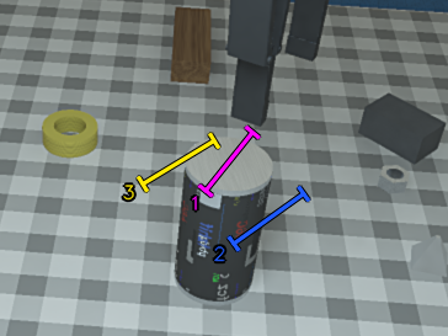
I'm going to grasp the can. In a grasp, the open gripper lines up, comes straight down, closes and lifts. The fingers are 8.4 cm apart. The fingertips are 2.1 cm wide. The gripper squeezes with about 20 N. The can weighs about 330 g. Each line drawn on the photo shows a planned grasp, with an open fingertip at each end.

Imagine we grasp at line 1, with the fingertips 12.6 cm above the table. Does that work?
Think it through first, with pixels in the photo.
Open fingertips: (205, 190) and (252, 132)
Way in: clear.
Between the pads: nothing. They close 0.4 cm short of it.
Answer: No.
